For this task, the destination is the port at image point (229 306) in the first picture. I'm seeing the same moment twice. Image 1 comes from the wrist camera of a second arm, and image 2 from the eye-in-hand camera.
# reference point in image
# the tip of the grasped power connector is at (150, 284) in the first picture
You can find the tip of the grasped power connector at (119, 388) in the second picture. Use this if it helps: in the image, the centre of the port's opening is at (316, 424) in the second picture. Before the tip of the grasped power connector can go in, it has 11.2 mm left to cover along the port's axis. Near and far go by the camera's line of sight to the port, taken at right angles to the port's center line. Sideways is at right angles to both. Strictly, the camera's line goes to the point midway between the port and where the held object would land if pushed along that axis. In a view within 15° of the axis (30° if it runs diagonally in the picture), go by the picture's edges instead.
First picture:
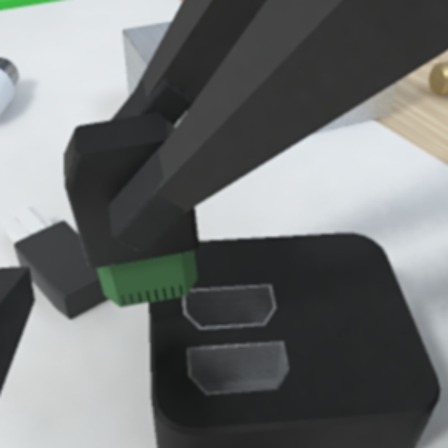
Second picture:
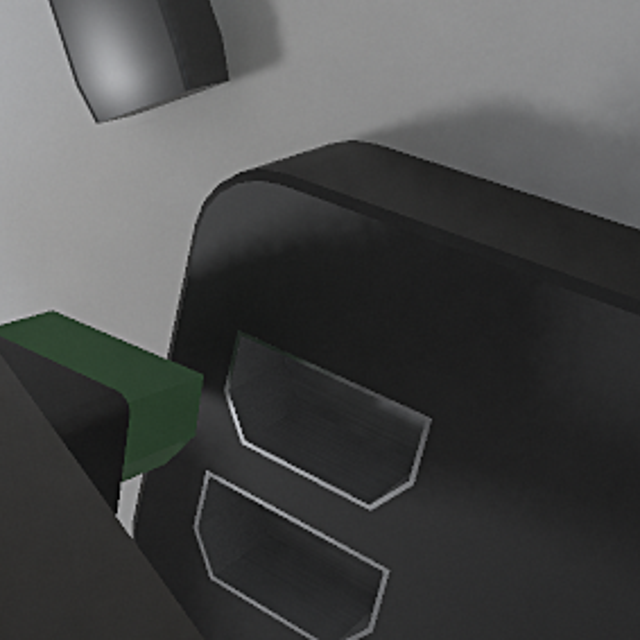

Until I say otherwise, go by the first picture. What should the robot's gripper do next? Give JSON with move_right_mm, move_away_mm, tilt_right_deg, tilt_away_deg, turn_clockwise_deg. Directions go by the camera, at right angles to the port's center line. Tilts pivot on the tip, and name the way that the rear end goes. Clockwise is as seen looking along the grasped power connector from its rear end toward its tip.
{"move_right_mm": 19.0, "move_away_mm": 2.2, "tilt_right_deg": 4, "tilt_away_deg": -1, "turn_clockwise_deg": 5}
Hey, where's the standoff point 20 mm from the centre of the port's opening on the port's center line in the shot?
(232, 248)
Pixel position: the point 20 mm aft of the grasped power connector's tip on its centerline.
(137, 217)
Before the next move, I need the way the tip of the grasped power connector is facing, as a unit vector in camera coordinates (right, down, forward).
[0.07, 0.69, 0.72]
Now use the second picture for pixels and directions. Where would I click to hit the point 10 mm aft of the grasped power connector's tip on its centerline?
(63, 408)
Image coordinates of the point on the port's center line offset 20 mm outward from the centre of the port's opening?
(226, 482)
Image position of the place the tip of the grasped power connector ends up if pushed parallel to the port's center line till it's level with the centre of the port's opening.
(171, 363)
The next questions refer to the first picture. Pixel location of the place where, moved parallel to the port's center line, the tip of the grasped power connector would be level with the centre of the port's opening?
(153, 315)
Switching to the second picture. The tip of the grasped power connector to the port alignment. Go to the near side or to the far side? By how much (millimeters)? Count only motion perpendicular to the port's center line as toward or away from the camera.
13.2 mm to the near side
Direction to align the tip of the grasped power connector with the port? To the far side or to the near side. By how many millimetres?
13.2 mm to the near side
